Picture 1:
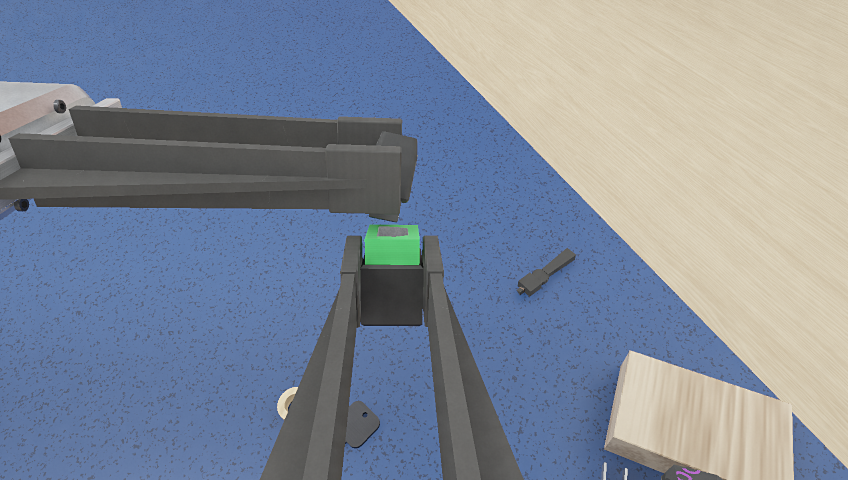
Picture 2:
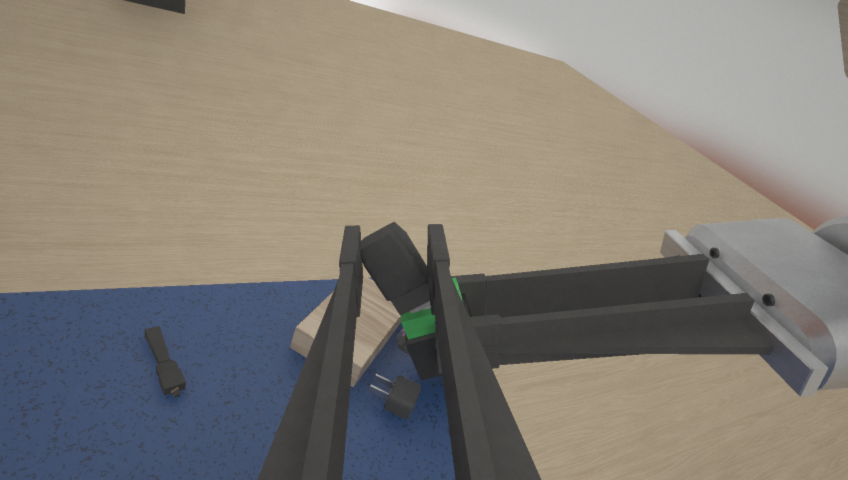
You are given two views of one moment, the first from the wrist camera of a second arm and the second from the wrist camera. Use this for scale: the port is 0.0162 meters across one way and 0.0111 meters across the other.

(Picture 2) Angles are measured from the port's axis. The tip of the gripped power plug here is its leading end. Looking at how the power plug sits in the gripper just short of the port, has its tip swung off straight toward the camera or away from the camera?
Its tip has swung 13° toward the camera.
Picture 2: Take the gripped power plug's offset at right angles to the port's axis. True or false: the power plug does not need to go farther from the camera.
False
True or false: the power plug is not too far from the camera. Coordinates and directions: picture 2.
True
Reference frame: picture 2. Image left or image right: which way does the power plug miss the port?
Image left
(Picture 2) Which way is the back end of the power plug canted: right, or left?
It's canted left.
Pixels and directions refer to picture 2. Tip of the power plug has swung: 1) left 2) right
2
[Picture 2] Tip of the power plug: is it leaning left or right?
Right.
